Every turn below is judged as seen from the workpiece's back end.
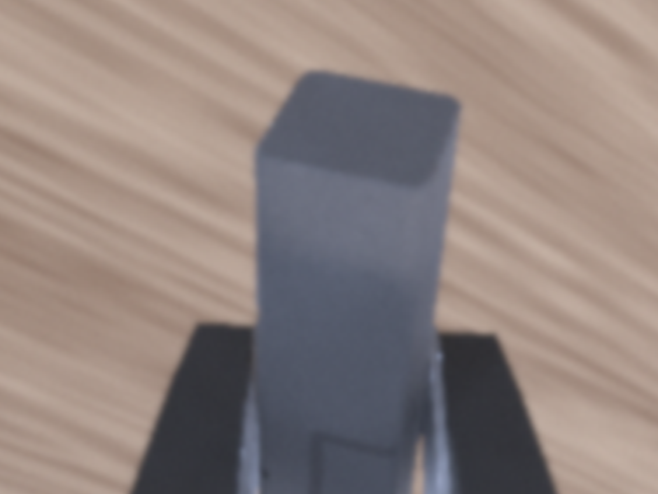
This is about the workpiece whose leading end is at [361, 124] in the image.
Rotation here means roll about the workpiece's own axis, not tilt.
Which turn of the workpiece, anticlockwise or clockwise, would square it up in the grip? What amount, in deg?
clockwise, 16°
